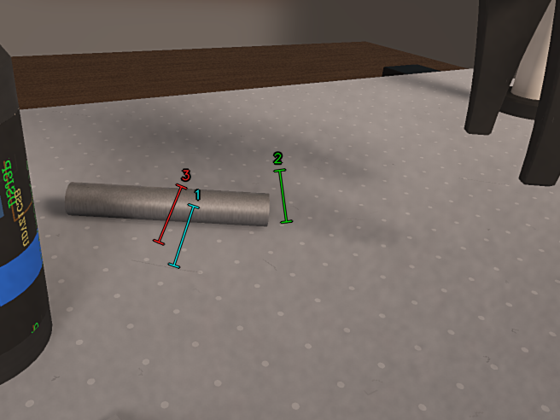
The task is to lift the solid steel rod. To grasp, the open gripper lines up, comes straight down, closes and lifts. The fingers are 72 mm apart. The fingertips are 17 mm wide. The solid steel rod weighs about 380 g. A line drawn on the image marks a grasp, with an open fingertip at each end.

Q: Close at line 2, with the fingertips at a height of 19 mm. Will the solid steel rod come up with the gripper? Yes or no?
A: No
